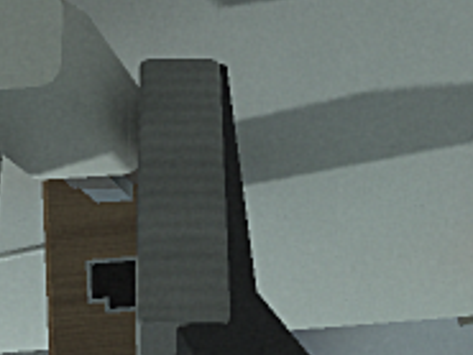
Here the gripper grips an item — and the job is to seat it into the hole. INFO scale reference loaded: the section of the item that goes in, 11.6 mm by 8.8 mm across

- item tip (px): [115, 163]
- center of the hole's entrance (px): [121, 278]
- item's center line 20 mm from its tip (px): [73, 119]
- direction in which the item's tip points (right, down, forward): [0.13, 0.33, 0.93]
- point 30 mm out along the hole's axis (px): [112, 257]
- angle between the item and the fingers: 72°

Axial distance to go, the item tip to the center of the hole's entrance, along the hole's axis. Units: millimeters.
Hard to tell from nearly end-on: about 63 to 86 mm. A side view would settle it.
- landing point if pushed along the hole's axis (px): [134, 241]

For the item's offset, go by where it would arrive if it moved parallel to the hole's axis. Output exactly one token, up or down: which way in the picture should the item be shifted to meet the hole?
down

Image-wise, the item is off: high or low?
High

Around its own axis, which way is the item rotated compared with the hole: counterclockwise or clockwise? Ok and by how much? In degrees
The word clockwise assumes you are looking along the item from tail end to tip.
clockwise, 4°

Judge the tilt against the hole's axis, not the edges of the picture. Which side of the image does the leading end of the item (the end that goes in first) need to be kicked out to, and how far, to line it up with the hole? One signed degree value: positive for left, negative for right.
12°

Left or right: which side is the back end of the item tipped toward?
Left

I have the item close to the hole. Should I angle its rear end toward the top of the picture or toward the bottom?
Bottom

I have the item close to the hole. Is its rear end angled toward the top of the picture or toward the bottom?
Top
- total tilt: 12°
